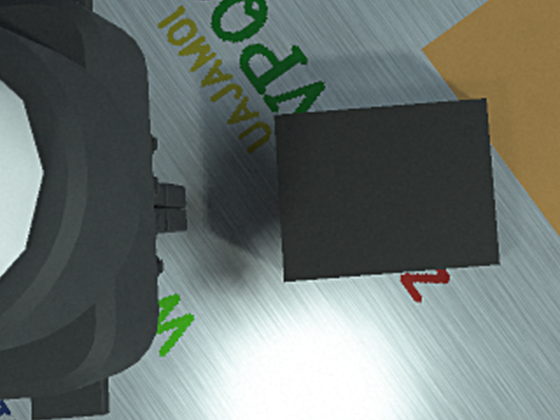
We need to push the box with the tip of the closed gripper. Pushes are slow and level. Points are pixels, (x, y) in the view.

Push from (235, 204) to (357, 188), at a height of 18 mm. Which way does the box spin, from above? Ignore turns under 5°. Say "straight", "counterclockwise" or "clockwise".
straight
